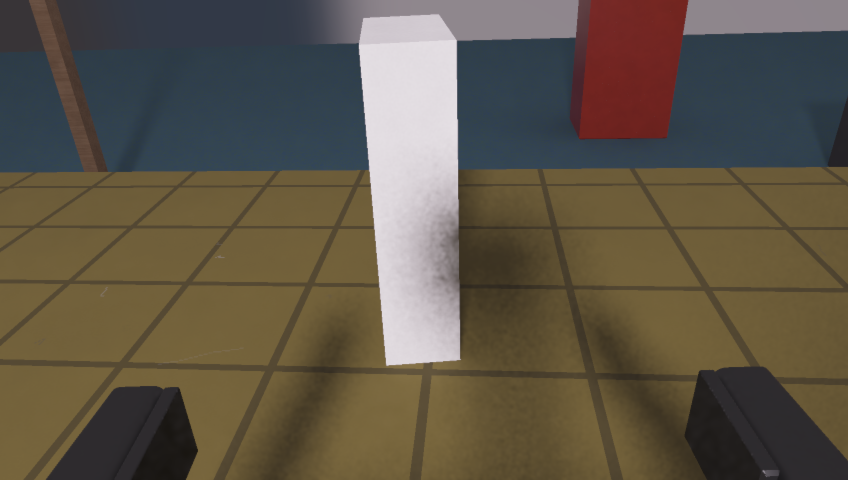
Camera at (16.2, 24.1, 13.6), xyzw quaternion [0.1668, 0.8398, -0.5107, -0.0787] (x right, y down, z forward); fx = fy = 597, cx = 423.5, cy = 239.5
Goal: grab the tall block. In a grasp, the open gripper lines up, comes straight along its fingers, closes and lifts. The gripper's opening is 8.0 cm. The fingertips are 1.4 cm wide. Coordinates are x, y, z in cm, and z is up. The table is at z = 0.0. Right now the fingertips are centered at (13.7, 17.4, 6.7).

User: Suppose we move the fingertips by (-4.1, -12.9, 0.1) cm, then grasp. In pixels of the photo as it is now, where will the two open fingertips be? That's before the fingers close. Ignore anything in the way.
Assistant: (296, 143) and (518, 134)

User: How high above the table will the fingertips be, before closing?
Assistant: 6.8 cm

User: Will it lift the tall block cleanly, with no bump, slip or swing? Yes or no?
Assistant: Yes

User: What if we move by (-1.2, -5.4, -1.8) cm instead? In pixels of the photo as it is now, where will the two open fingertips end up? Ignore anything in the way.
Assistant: (246, 313) and (559, 303)
